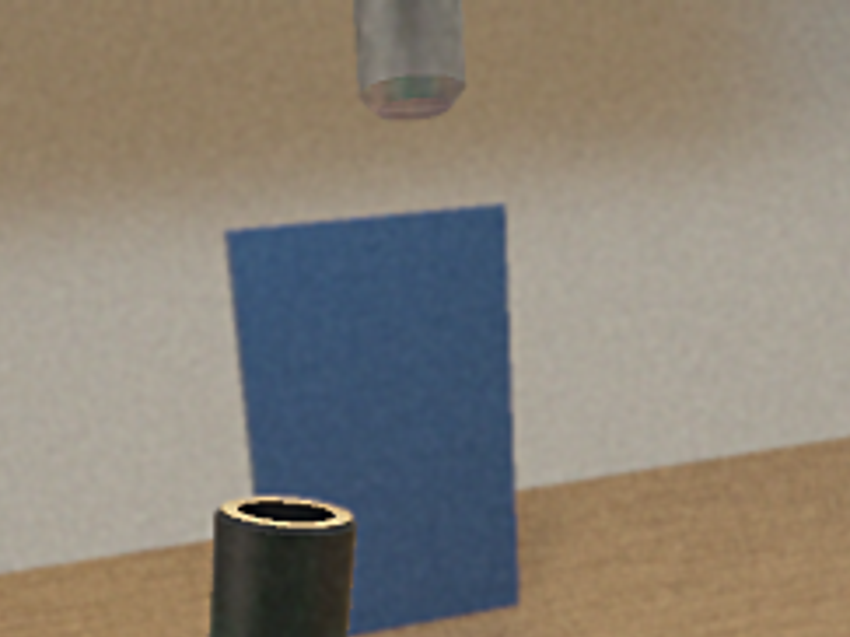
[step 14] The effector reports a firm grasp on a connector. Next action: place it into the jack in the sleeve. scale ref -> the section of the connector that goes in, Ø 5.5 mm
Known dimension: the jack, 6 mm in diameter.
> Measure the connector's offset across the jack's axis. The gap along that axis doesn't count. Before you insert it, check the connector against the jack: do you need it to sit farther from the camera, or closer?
Farther

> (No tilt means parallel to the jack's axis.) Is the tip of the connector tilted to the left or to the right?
The tip is tilted to the right.

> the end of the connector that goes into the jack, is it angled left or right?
right

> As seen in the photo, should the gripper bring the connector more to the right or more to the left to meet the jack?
It should bring it more to the left.

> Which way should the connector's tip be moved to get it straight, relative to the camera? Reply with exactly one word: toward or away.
away

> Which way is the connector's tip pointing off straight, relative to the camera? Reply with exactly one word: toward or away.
toward
